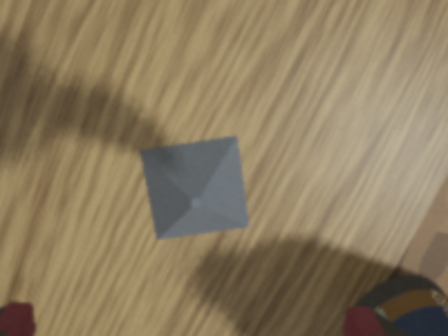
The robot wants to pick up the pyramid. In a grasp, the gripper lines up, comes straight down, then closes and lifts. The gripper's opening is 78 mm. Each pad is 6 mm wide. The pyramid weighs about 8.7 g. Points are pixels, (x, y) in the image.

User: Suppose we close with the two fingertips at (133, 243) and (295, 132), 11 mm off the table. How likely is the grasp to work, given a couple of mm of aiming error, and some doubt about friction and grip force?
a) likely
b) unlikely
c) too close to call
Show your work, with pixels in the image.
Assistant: Way in: clear.
The fingers overlap it by 6 mm from their tips.
They meet a corner or a slope.
That's too steep for friction to hold.
Answer: b
